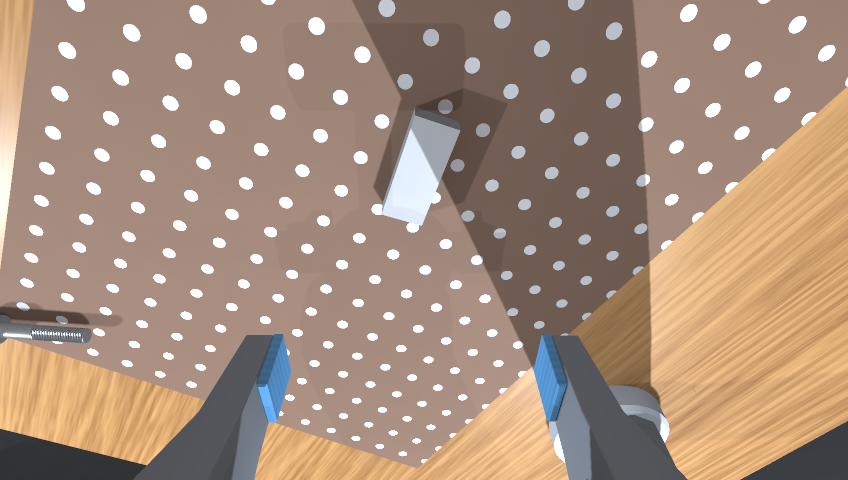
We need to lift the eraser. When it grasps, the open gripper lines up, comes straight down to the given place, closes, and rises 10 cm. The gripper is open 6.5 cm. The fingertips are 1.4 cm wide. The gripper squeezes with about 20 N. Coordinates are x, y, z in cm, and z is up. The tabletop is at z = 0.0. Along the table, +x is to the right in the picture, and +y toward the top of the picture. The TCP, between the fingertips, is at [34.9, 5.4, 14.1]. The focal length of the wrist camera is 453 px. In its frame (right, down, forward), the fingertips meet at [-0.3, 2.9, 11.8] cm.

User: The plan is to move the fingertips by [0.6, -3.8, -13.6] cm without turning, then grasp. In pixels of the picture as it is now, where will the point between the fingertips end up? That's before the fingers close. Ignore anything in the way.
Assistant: [426, 210]

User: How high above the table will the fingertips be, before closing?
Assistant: 0.6 cm

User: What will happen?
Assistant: It's held firmly, and lifts cleanly.

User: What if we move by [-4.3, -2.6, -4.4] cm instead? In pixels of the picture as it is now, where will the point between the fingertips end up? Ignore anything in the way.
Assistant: [300, 310]

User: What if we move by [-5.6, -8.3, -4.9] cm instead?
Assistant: [293, 394]
